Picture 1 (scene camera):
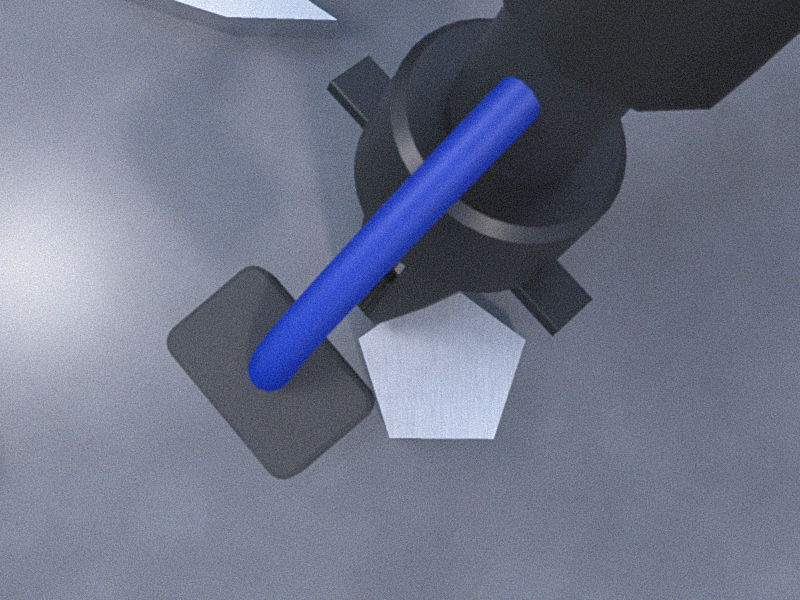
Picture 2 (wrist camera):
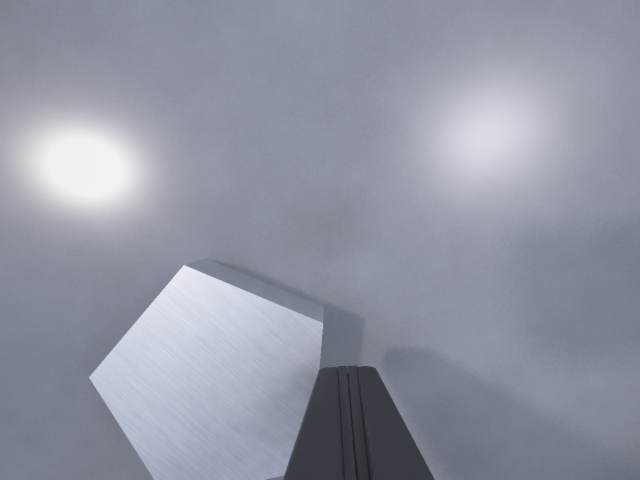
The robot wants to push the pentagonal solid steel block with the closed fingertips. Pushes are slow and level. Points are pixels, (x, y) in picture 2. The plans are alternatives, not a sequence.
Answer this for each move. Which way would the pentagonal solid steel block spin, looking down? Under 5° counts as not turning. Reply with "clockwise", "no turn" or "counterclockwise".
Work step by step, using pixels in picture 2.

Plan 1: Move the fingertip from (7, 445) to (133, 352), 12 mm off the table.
Center of mass: (224, 373)
Looking along the push, its line passes 23 mm left of the center of mass.
Pushing on the left turns it clockwise.
Answer: clockwise

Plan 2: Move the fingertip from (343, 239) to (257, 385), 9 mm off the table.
Center of mass: (224, 373)
Looking along the push, its line passes 11 mm left of the center of mass.
Pushing on the left turns it clockwise.
Answer: clockwise
